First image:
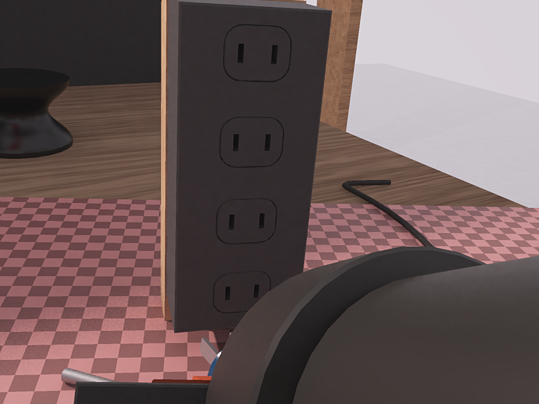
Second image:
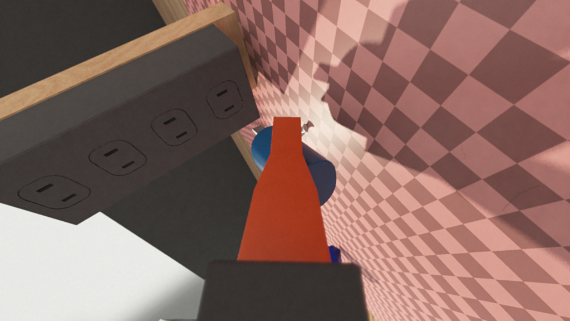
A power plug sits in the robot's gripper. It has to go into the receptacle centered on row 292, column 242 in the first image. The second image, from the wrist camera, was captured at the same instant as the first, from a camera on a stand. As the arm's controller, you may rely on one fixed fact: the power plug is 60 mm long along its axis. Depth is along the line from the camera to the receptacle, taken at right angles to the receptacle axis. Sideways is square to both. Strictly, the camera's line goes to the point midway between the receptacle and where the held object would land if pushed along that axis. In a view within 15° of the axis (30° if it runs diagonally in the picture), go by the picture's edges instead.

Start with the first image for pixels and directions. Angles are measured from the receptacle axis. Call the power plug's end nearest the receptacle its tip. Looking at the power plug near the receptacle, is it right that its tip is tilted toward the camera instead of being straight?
Yes
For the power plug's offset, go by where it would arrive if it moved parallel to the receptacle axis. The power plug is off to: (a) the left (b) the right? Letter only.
a
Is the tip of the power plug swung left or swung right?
It's swung left.
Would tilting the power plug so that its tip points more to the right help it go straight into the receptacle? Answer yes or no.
yes
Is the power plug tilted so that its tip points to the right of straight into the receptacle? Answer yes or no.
no
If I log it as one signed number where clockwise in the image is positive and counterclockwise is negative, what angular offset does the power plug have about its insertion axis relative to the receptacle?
9°
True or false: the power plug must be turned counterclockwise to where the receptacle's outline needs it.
True
